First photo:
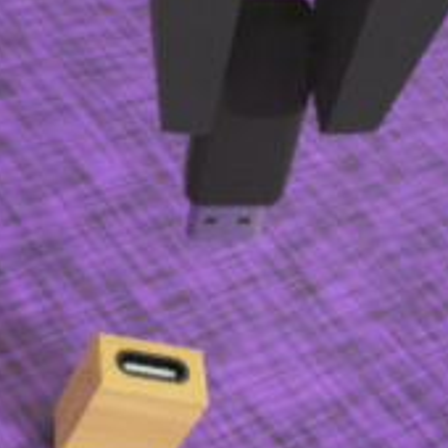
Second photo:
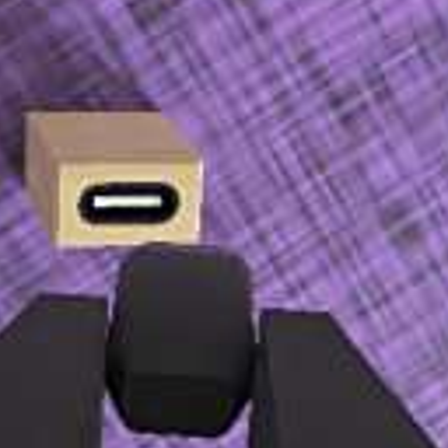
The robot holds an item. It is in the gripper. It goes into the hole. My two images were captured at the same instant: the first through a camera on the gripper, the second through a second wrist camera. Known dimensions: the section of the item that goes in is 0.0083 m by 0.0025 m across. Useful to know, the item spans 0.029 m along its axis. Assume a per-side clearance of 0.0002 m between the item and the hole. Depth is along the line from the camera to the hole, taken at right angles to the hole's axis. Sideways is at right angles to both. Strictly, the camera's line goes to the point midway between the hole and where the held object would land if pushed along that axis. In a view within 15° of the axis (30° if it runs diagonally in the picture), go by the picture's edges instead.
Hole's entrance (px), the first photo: (152, 366)
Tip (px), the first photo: (221, 234)
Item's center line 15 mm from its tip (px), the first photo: (244, 128)
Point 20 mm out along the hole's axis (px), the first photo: (218, 259)
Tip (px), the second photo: (186, 256)
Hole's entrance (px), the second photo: (129, 204)
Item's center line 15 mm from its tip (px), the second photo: (182, 325)
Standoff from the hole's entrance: 21.4 mm
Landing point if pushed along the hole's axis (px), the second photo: (130, 178)
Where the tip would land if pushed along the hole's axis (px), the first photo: (151, 350)
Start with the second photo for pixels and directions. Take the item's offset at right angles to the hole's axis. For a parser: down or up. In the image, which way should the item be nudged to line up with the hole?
down
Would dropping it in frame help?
Yes
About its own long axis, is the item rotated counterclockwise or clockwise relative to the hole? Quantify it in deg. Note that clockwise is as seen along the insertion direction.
0.5° clockwise
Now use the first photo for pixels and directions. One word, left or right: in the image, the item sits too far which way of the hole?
left
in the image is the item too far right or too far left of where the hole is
too far left
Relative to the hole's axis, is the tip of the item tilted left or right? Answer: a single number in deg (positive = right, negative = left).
13.6
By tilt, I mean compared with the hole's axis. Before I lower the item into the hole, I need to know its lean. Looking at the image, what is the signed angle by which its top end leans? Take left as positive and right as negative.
13.6°
